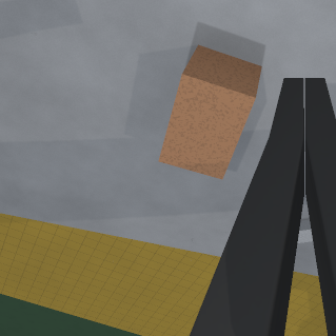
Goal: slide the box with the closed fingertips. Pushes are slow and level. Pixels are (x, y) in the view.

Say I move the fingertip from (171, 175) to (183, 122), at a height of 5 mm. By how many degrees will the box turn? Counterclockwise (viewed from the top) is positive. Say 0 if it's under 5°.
-10
